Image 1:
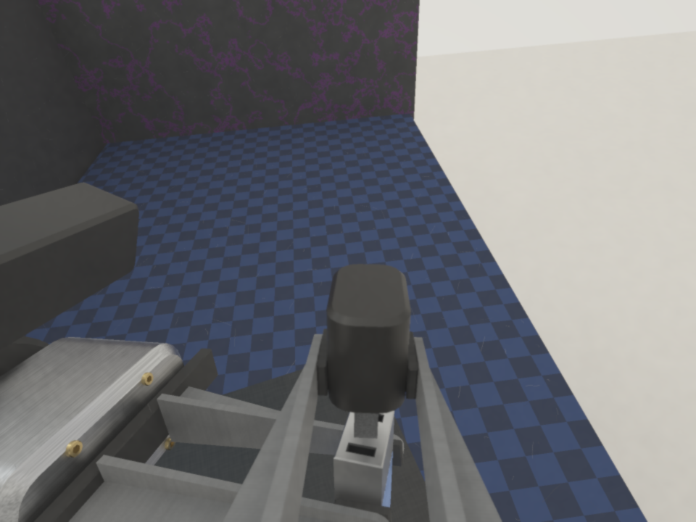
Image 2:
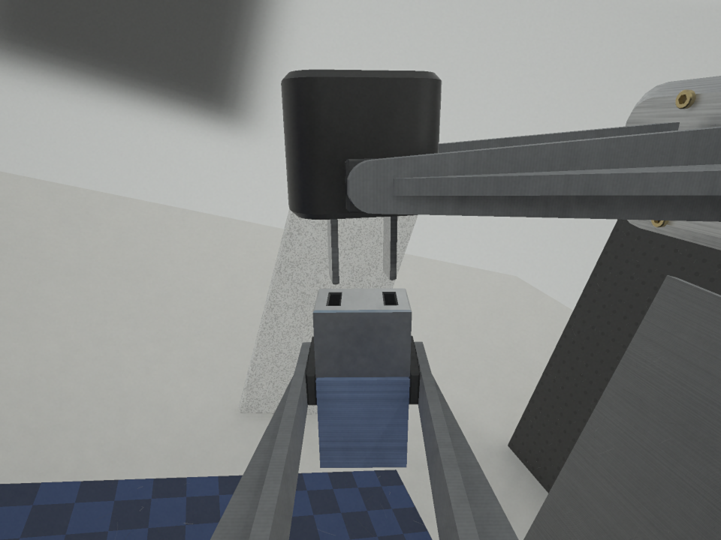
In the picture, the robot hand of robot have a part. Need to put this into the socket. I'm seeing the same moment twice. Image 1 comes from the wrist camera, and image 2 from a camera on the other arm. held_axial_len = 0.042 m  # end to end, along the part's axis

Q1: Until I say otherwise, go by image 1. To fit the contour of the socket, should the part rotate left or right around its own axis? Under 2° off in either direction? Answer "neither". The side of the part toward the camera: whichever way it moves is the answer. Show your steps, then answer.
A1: Across its tip, its midline runs from [354, 418] to [377, 419]
Matched to the socket, that would run from [355, 417] to [377, 421]
So it's rolled about 11° right
So: left
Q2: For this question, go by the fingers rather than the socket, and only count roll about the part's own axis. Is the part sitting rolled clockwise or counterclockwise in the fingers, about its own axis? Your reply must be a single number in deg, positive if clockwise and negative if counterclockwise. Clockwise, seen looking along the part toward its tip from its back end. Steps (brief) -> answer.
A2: Across its tip, its midline runs from [354, 418] to [377, 419]
Square in the fingers, that would run from [354, 418] to [377, 419]
So it's rolled about 0°
So: 0
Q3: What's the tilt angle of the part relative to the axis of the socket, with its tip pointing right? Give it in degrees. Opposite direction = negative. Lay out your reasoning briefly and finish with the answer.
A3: Tip at [366, 419]
30 mm back along its center line: [368, 329]
If it were straight, that would be at [366, 329]
The difference has a component of 1.2 px right
At about 3.94 px/mm, that's 1.2 / 3.94 = 0.3 mm
Its back end leans asin(0.3 / 30) = 1° that way, so its tip points left
So: -1
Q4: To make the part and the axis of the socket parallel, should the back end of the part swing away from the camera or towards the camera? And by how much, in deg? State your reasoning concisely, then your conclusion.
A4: Tip at [366, 419]
30 mm back along its center line: [368, 329]
If it were straight, that would be at [366, 329]
The difference has a component of 0.0 px towards the camera
At about 2.17 px/mm, that's 0.0 / 2.17 = 0.0 mm
Its back end leans asin(0.0 / 30) = 0° that way
So: 0°
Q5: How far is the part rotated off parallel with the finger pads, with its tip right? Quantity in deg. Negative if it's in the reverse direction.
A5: 0
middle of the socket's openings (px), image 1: [365, 432]
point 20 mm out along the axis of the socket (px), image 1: [366, 376]
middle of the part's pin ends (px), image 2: [362, 278]
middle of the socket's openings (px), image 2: [362, 298]
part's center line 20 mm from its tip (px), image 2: [361, 188]
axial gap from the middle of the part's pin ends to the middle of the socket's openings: 4.9 mm
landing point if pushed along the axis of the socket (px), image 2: [362, 298]
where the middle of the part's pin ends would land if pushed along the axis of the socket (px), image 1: [365, 432]
